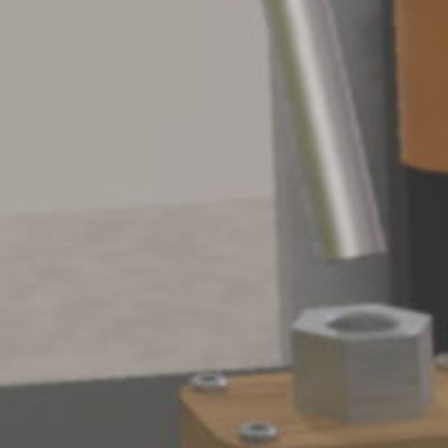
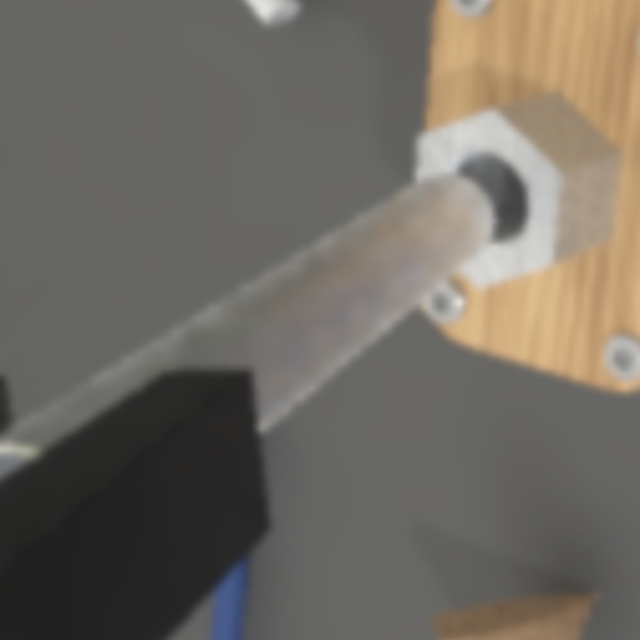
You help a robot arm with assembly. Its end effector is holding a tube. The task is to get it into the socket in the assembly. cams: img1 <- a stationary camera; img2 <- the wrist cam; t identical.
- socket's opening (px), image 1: (361, 321)
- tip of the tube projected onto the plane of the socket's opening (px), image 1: (354, 319)
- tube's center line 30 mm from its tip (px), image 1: (310, 69)
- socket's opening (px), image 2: (486, 200)

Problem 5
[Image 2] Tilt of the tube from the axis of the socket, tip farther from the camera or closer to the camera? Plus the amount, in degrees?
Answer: farther, 19 degrees

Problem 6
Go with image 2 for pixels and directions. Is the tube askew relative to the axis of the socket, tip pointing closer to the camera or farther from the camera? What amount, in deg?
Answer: farther, 19 degrees

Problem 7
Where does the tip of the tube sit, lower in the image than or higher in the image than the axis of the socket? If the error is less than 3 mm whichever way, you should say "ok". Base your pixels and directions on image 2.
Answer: ok

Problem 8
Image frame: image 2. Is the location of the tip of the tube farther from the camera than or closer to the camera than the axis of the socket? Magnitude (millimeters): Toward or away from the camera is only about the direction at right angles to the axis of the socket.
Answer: closer, 1.7 mm

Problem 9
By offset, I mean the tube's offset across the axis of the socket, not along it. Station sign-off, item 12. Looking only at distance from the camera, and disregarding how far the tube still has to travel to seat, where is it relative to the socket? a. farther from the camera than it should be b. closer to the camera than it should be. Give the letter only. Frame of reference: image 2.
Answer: b
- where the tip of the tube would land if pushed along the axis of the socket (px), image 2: (499, 200)
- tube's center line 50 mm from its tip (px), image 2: (260, 351)
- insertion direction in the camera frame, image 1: [0.06, 0.99, 0.11]
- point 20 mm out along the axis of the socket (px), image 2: (371, 241)
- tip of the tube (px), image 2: (447, 219)
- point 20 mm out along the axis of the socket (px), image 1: (356, 194)
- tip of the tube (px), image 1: (352, 258)

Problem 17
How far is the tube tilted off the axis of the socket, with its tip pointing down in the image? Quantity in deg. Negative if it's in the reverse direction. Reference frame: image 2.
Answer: -6

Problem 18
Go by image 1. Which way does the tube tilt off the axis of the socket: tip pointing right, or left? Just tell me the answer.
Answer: right

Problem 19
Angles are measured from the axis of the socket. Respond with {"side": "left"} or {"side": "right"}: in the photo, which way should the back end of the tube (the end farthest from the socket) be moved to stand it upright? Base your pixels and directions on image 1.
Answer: {"side": "right"}
